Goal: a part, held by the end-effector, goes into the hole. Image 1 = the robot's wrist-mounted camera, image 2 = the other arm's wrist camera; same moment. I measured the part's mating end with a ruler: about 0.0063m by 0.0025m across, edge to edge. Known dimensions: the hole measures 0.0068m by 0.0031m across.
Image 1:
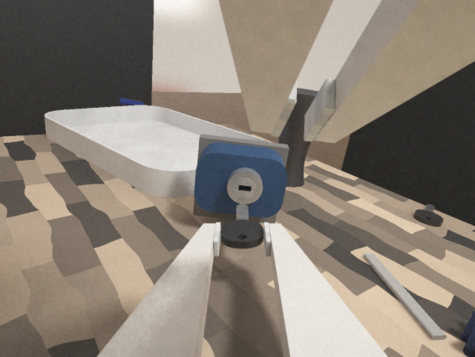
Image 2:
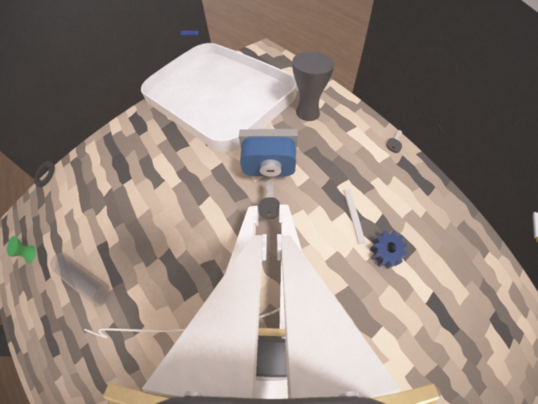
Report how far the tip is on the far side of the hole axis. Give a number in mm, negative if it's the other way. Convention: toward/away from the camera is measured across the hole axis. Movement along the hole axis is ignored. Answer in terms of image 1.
8.0
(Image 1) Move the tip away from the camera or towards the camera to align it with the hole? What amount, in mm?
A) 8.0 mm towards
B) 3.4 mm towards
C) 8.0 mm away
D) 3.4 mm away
A
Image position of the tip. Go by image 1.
(242, 205)
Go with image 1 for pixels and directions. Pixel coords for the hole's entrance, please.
(244, 188)
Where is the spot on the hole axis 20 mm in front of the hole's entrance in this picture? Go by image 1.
(245, 205)
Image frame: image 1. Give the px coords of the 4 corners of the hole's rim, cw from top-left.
(238, 184), (251, 186), (250, 191), (238, 190)
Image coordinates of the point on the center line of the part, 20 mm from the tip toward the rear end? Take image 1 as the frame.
(242, 224)
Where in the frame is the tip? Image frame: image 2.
(270, 180)
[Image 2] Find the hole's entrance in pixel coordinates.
(270, 171)
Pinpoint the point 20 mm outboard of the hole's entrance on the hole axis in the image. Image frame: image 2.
(269, 190)
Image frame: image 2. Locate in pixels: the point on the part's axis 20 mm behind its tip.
(269, 200)
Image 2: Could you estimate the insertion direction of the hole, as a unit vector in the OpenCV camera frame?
[0.03, -0.90, 0.43]
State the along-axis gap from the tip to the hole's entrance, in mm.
4.8
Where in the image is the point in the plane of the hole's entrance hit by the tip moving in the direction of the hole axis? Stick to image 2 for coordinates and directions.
(270, 175)
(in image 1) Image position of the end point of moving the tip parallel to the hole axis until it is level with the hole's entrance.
(242, 201)
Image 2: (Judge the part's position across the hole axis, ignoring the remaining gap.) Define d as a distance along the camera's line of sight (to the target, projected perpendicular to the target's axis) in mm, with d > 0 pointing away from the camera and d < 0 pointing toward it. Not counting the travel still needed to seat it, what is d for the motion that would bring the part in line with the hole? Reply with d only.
-8.1
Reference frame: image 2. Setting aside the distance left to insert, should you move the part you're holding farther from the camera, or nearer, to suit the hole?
Nearer
